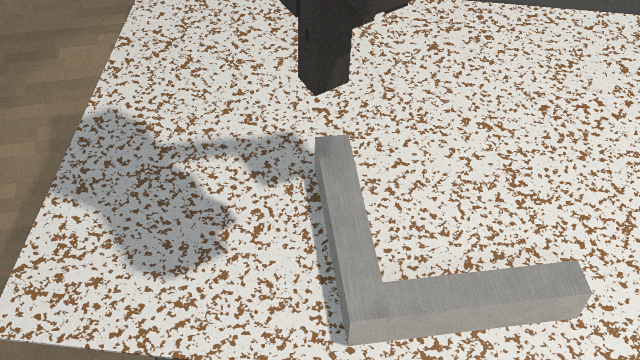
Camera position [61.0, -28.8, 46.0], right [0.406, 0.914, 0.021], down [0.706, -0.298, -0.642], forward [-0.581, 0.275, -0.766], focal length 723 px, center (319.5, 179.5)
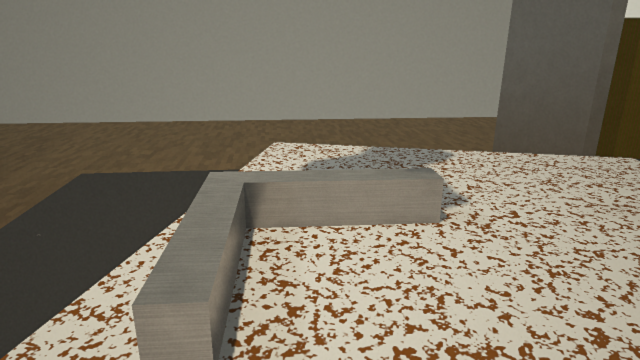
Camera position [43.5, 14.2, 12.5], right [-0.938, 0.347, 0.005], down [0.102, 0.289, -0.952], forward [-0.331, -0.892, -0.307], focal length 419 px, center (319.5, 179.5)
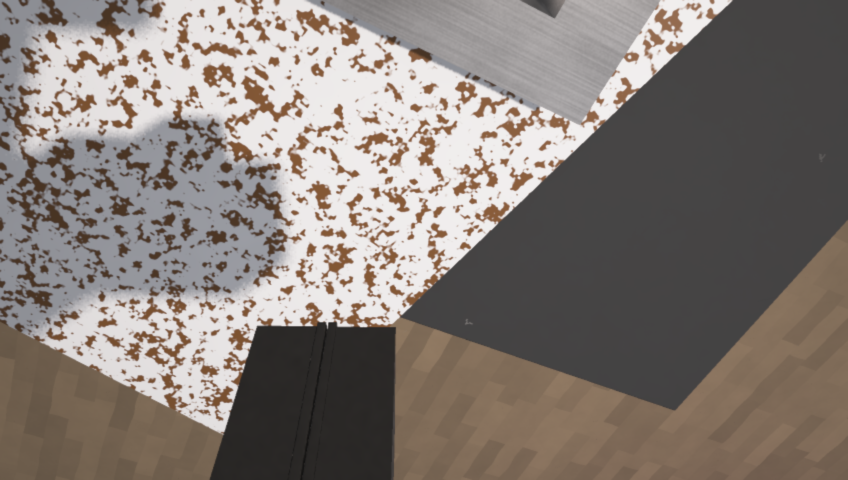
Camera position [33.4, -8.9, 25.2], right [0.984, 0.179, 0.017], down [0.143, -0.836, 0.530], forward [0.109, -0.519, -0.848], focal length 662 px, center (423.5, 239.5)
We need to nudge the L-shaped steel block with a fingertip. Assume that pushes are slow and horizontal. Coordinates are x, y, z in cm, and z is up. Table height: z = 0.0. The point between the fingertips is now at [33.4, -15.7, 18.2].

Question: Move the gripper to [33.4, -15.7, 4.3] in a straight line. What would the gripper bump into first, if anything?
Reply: Nothing
